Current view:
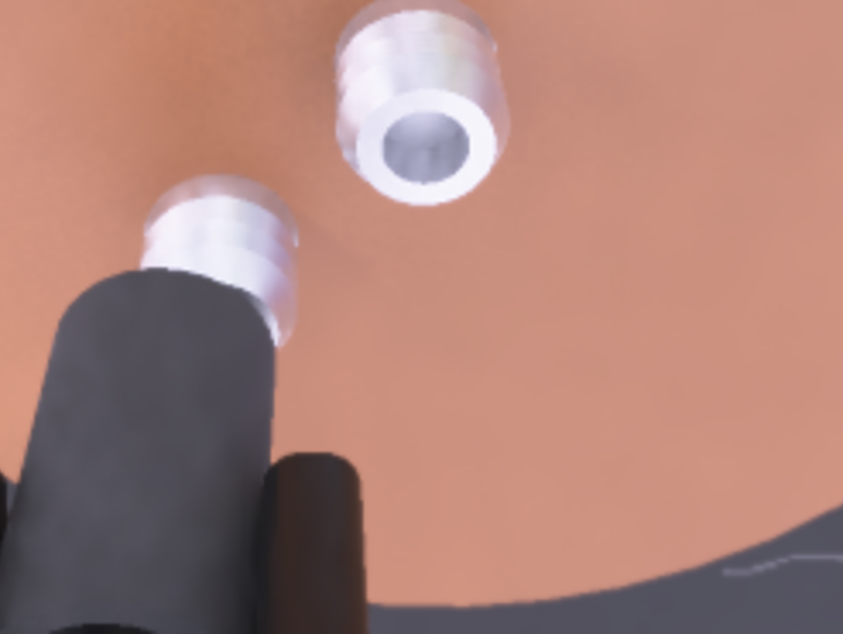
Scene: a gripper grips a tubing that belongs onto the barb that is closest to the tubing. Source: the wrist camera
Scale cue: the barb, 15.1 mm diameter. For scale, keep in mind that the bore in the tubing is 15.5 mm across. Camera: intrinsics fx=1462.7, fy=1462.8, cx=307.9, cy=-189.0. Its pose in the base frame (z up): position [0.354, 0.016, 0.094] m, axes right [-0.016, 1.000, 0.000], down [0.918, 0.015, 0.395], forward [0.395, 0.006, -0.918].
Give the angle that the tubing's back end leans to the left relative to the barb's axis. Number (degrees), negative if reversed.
1

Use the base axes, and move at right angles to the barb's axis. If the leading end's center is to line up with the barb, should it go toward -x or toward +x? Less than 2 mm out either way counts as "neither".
neither

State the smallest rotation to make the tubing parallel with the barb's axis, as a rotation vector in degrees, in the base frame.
[-1, 0, 0]

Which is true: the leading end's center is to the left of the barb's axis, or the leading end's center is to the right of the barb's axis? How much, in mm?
left, 4 mm

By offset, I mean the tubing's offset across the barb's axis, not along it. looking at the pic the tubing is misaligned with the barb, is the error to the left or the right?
to the left

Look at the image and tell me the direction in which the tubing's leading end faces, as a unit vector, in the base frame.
[-0.01, 0.02, -1.00]

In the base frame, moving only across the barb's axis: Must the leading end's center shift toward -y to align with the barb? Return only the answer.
no

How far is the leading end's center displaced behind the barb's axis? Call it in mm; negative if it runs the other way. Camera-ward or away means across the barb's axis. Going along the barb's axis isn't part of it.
-1

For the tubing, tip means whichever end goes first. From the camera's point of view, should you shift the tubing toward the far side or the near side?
The far side

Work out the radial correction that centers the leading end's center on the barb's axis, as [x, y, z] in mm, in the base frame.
[1.3, 4.0, 0.0]
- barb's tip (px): (213, 334)
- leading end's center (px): (165, 353)
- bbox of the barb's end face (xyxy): [148, 282, 278, 383]
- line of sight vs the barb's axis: 43 deg
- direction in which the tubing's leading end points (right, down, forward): [0.02, -0.40, 0.92]
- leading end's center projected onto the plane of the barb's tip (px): (169, 322)
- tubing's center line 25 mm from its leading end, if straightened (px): (133, 610)
